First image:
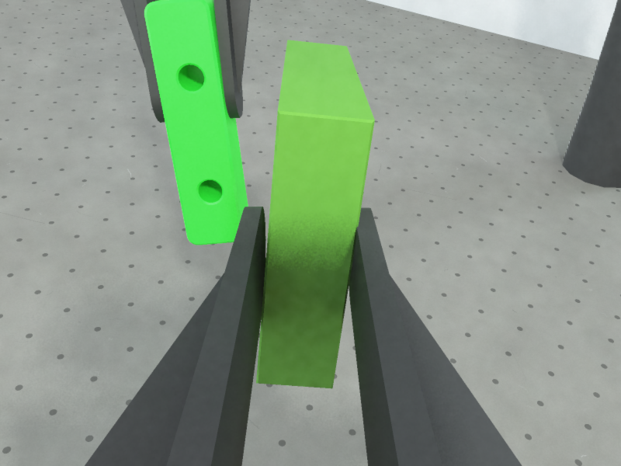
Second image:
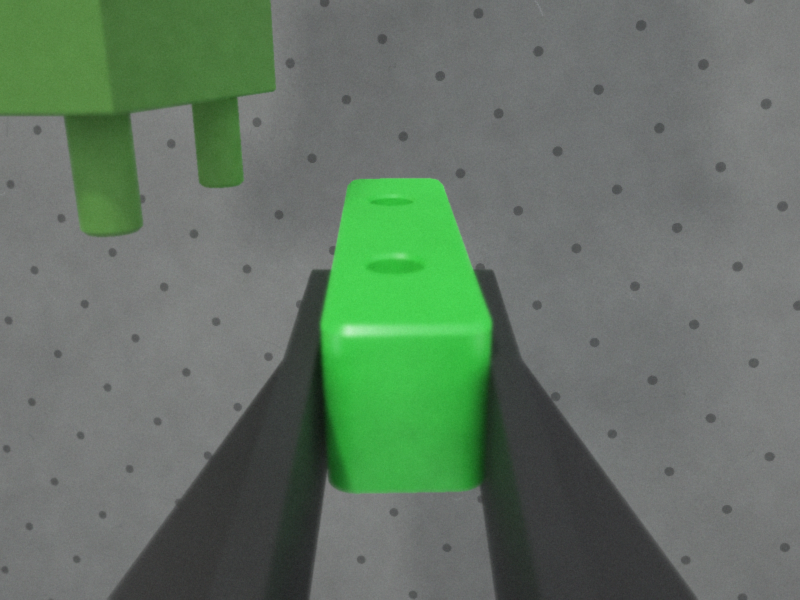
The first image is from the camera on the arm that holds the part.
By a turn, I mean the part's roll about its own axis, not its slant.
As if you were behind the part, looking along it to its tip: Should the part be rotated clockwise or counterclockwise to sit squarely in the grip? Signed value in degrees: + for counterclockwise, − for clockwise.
+5.2
